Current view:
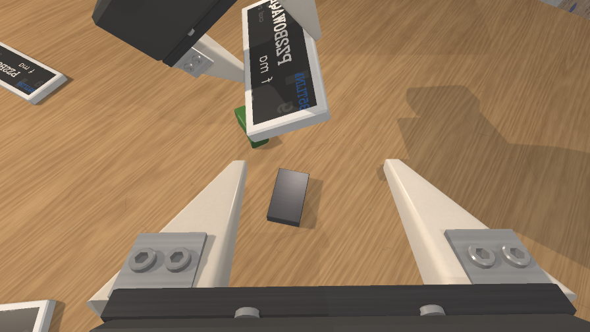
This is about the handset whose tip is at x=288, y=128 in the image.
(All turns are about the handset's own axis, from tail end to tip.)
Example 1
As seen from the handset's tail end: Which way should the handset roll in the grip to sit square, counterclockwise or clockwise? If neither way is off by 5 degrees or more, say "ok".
clockwise
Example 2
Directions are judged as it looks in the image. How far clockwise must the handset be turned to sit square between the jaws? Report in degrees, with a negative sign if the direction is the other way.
-19
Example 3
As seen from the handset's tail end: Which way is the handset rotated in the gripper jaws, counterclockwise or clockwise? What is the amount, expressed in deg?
counterclockwise, 19 degrees
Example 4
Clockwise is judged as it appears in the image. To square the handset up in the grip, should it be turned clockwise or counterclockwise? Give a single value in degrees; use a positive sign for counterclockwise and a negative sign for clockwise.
19
